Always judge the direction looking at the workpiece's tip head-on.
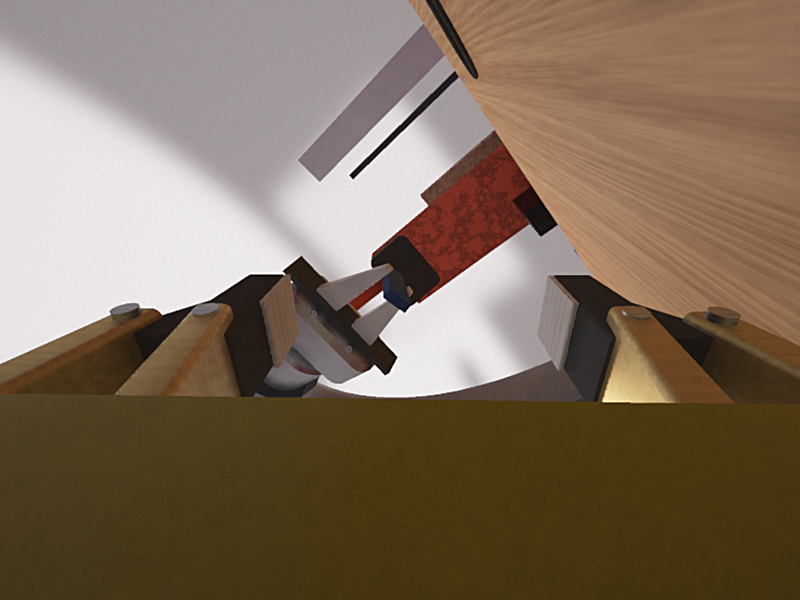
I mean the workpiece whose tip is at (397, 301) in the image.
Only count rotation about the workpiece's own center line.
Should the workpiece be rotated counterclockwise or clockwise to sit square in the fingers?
Clockwise
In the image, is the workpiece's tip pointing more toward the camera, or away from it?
Toward
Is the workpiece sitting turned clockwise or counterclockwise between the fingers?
Counterclockwise
